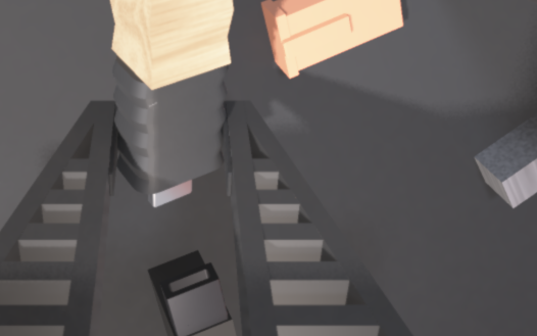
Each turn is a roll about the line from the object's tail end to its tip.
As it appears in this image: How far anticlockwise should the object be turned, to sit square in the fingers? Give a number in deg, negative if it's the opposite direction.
-30.4
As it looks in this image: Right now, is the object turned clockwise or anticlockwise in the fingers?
Anticlockwise
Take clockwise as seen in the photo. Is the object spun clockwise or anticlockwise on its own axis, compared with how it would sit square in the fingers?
Anticlockwise
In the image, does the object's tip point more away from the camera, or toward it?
Away
